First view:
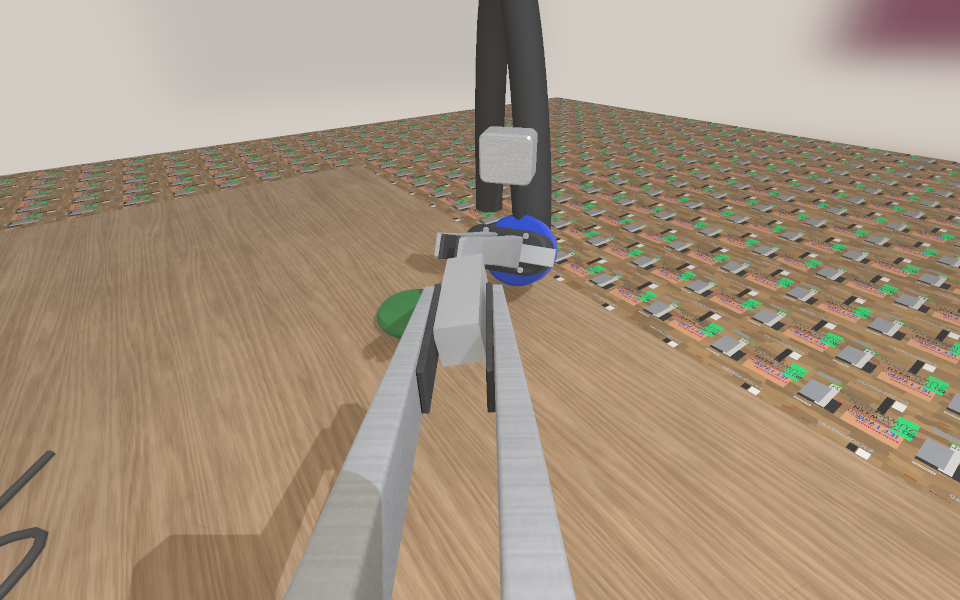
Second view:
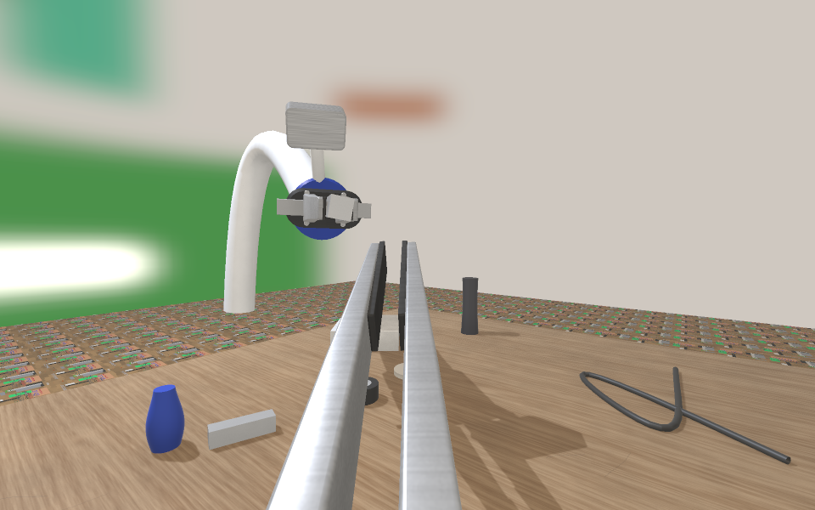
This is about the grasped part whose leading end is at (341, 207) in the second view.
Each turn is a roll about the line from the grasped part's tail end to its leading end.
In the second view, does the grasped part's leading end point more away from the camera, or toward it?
Toward
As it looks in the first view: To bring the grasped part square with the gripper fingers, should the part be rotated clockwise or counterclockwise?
Clockwise
